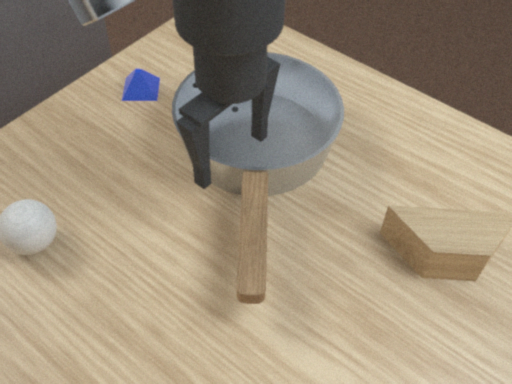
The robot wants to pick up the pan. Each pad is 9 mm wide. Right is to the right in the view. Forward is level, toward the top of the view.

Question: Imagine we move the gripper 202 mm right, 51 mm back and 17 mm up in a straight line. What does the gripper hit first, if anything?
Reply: Nothing
